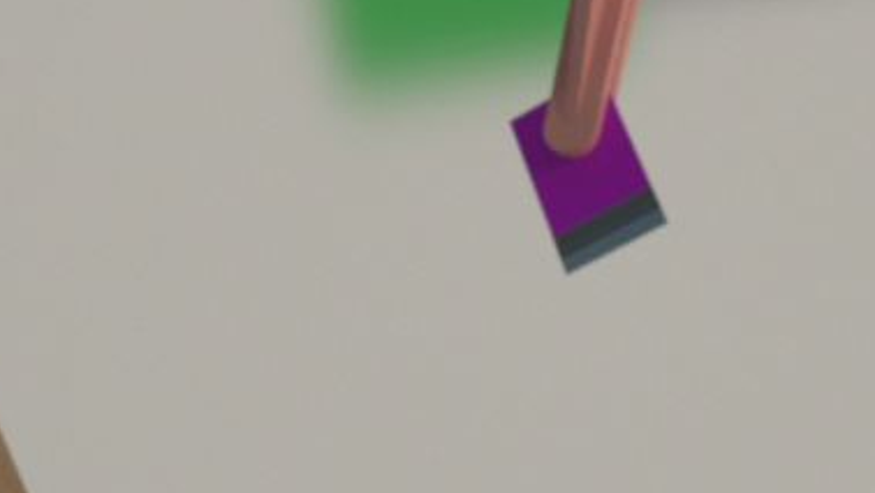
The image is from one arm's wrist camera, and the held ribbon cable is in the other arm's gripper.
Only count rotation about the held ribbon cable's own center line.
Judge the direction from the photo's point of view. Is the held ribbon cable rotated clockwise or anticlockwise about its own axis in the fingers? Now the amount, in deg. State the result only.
anticlockwise, 3 deg
